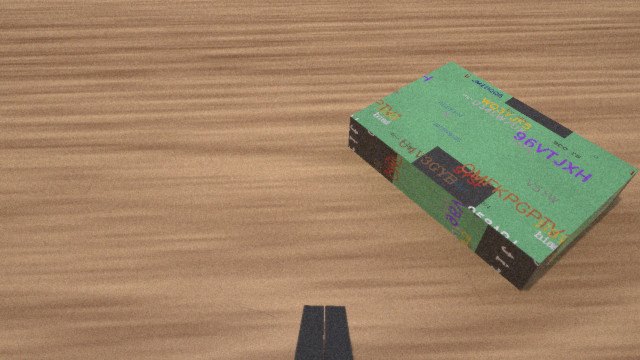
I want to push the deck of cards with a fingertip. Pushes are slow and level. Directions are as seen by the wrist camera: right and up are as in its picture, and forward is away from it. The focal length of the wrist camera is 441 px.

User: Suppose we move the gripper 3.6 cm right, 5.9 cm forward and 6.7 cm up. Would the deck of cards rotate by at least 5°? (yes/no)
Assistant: yes

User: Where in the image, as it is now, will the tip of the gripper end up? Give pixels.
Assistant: (413, 118)

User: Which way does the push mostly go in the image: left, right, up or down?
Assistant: up

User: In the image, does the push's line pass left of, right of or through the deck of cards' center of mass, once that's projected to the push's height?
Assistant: Left of it

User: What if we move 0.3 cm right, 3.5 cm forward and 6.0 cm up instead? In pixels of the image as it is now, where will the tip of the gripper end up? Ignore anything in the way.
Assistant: (331, 128)

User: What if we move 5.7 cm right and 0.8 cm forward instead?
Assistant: (530, 333)
